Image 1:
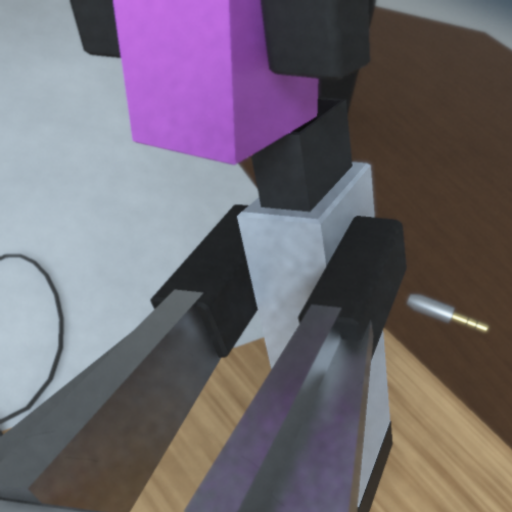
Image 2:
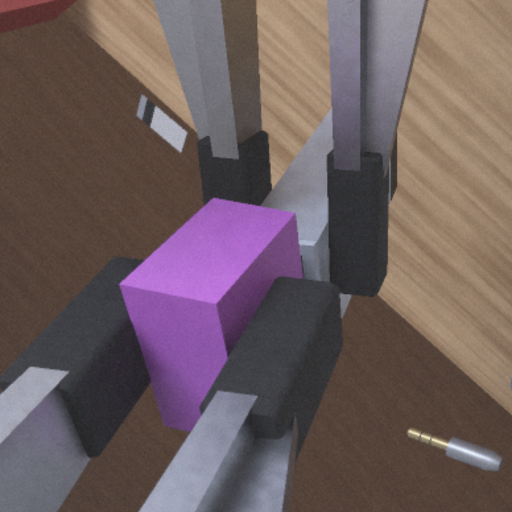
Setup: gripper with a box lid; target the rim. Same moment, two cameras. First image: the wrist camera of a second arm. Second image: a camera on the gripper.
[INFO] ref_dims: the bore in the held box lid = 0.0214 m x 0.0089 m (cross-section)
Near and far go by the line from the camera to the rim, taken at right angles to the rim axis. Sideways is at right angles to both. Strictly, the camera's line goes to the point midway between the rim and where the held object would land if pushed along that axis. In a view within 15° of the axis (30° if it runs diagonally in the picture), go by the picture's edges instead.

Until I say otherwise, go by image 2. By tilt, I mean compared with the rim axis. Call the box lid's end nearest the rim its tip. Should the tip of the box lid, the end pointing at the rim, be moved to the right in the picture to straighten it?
No
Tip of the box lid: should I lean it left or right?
Left.
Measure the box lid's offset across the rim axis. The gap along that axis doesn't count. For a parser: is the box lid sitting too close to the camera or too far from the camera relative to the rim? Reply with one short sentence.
It is too close to the camera.
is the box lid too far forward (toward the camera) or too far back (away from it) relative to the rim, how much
too far forward, 14 mm
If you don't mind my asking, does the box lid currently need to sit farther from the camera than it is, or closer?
farther
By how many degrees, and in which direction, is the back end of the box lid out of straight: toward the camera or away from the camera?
6°, away from the camera
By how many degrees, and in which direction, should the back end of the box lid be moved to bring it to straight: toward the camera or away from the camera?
6°, toward the camera
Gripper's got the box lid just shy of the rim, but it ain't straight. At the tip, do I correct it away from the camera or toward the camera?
Away
